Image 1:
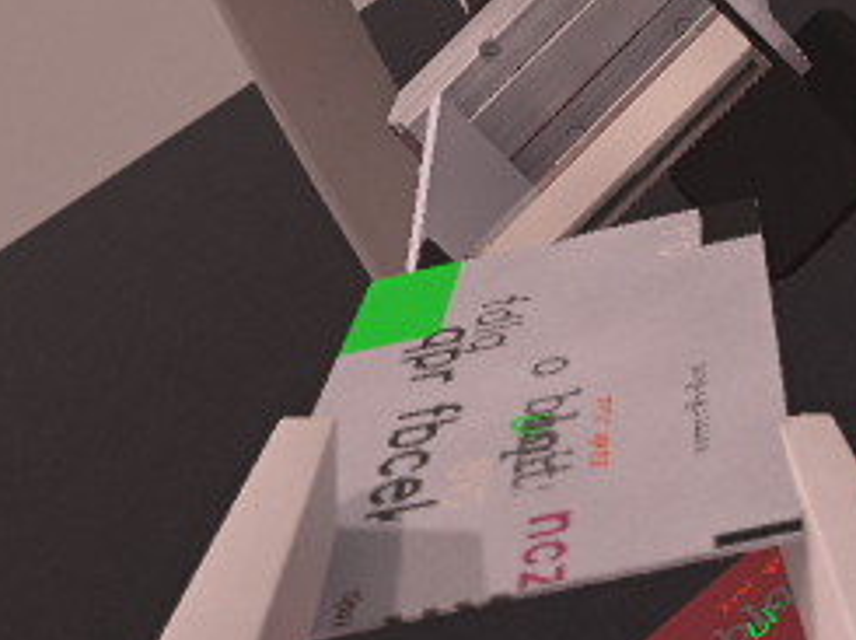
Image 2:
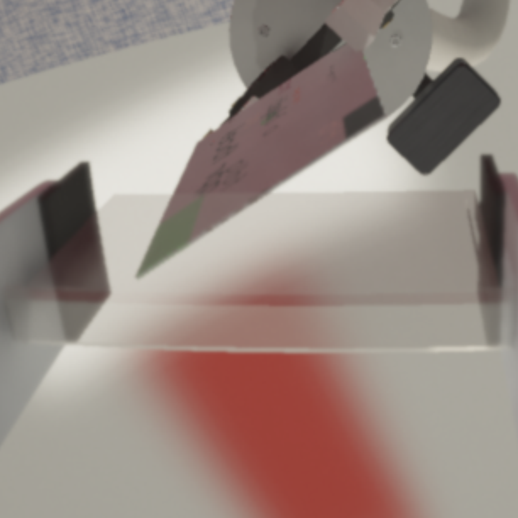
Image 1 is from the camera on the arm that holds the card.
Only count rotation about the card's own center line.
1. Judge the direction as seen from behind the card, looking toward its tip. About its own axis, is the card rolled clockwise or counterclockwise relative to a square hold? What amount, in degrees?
14 deg counterclockwise

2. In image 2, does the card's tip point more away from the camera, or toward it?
Toward

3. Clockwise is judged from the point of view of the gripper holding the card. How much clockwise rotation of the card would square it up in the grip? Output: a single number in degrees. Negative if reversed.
+14
